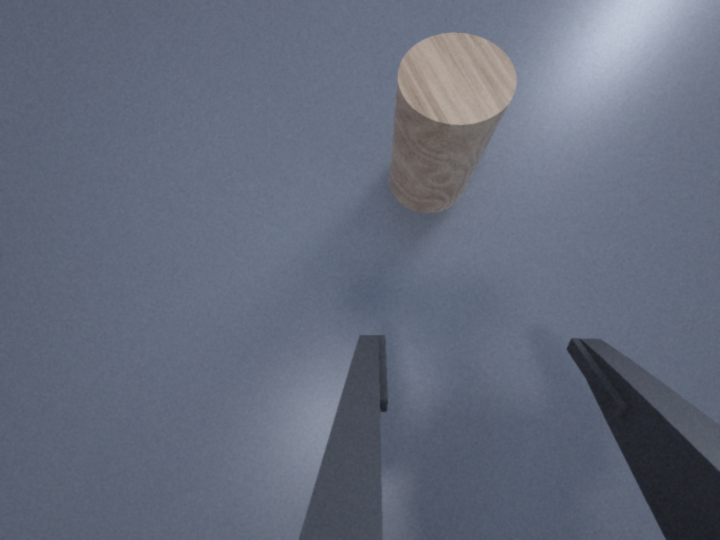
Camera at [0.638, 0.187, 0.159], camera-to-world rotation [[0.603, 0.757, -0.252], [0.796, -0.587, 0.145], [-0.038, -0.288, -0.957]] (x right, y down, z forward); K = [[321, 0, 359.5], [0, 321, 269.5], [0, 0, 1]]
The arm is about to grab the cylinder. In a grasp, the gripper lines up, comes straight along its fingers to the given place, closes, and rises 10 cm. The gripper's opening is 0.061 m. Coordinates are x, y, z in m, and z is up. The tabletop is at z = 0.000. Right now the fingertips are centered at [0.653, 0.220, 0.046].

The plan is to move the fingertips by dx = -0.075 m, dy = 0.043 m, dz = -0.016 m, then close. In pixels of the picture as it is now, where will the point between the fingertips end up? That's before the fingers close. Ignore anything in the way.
[421, 156]

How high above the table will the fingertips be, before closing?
0.030 m

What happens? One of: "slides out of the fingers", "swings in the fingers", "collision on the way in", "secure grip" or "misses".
secure grip

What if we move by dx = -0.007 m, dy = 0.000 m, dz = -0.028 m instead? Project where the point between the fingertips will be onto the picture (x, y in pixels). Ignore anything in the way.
[444, 333]

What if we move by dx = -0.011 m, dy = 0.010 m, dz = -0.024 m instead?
[456, 309]
